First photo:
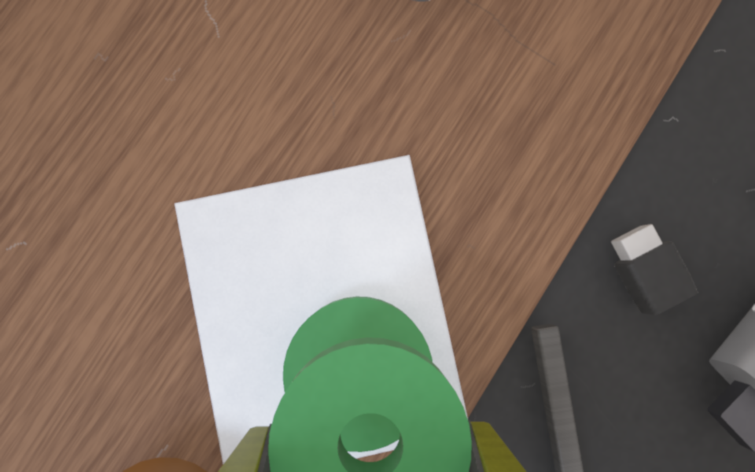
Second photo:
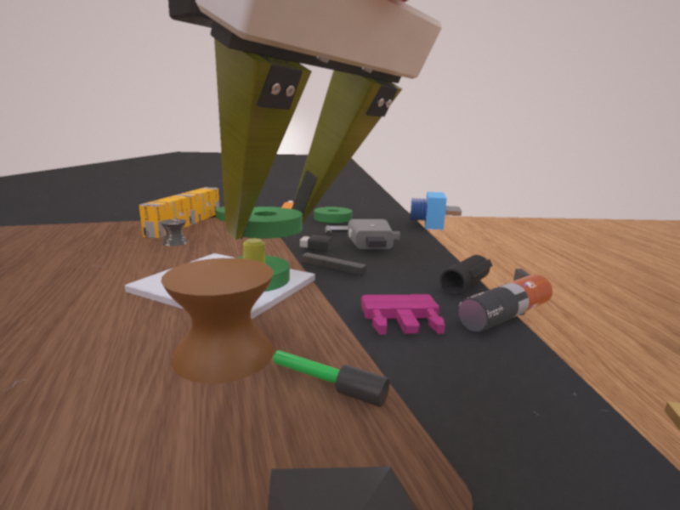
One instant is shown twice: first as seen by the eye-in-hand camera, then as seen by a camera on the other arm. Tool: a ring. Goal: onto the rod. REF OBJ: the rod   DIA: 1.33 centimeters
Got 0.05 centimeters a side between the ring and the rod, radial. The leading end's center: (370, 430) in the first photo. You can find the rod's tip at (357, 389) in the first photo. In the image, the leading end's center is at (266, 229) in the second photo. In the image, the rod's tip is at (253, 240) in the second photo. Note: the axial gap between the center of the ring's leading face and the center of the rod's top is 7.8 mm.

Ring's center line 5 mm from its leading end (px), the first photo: (370, 438)
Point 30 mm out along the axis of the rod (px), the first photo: (353, 429)
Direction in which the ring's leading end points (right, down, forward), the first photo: [-0.02, 0.07, 1.00]
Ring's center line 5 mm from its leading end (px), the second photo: (265, 221)
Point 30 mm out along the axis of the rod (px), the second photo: (252, 192)
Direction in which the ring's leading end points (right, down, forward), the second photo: [-0.02, 0.96, 0.29]
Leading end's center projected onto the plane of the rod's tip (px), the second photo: (266, 241)
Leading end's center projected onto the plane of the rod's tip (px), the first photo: (370, 420)
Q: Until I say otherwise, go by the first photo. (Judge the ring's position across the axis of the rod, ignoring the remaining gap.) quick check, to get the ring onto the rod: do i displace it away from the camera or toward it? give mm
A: toward the camera, 8 mm
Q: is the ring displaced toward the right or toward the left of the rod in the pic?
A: toward the right
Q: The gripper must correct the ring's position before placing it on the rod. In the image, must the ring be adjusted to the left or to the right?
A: To the left
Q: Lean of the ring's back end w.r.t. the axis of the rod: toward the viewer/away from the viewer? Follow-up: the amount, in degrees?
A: 0.0°
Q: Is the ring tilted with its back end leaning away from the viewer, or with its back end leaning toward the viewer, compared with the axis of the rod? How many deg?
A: 0.0°
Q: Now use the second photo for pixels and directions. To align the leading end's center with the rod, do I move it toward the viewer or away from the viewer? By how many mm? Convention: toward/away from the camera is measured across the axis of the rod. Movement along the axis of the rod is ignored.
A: 4 mm away
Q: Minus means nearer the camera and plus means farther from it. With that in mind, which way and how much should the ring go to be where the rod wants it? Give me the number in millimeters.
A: +4 mm
